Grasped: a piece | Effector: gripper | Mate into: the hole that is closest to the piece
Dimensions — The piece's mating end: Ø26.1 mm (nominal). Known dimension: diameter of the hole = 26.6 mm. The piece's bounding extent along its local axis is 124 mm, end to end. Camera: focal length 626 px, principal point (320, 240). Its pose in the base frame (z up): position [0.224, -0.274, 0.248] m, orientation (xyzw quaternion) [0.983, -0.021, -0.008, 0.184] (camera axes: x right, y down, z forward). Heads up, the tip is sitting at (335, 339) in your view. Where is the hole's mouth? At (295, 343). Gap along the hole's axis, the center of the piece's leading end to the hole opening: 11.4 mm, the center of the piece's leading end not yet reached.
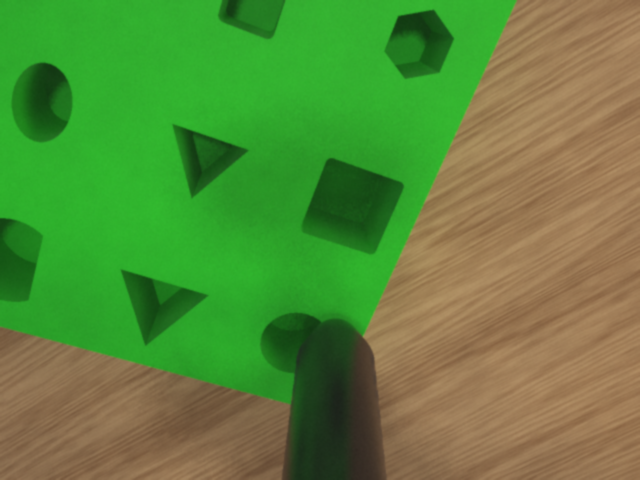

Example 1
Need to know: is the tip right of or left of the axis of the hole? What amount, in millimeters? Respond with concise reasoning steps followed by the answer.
Tip at (335, 339), hole at (295, 343)
Gap along the axis ≈ 11.4 mm
Pushed straight in, it lands at (333, 323)
Its miss has a component of 39.4 px right
Scale that way ≈ 2.67 px/mm
Offset = 39.4 / 2.67 = 14.8 mm
Answer: 14.8 mm right
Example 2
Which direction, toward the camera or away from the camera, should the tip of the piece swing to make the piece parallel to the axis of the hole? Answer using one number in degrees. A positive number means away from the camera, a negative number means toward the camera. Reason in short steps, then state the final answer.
Tip at (335, 339)
50 mm back along its center line: (334, 427)
If it were straight, that would be at (350, 433)
The difference has a component of 8.0 px toward the camera
At about 2.85 px/mm, that's 8.0 / 2.85 = 2.8 mm
Its rear end leans asin(2.8 / 50) = 3° that way, so its tip points away from the camera
Answer: -3
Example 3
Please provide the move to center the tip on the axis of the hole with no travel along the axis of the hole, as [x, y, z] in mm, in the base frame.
[-14.4, -7.6, 0.8]
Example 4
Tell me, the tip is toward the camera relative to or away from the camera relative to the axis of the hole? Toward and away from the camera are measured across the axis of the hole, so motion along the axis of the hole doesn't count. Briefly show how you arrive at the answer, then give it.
Tip at (335, 339), hole at (295, 343)
Gap along the axis ≈ 11.4 mm
Pushed straight in, it lands at (333, 323)
Its miss has a component of 16.1 px toward the camera
Scale that way ≈ 2.31 px/mm
Offset = 16.1 / 2.31 = 7.0 mm
Answer: toward
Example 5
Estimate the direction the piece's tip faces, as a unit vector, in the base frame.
[0.02, -0.02, -1.00]
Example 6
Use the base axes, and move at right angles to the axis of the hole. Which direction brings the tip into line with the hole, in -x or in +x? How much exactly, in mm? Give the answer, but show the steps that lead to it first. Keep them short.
Move right ≈ -14.7 mm, along [1.00, 0.04, -0.07]
Move away from the camera ≈ 7.0 mm, along [0.04, -1.00, -0.03]
x: -14.7 × 1.0 + 7.0 × 0.04 = -14.4 mm
Answer: 14.4 mm -x
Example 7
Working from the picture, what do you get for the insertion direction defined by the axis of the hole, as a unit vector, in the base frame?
[-0.07, 0.03, -1.00]
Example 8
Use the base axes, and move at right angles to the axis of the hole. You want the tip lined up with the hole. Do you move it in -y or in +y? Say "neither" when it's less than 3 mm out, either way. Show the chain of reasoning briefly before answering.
Move right ≈ -14.7 mm, along [1.00, 0.04, -0.07]
Move away from the camera ≈ 7.0 mm, along [0.04, -1.00, -0.03]
y: -14.7 × 0.04 + 7.0 × -1.0 = -7.6 mm
Answer: -y
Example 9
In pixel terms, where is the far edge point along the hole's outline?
(298, 373)
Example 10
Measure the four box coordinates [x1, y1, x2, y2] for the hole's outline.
[260, 312, 330, 373]
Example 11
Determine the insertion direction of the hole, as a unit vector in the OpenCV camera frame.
[-0.06, -0.38, 0.92]
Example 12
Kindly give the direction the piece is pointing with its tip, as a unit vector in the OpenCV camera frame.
[0.03, -0.34, 0.94]
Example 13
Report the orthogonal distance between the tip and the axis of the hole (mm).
16.3
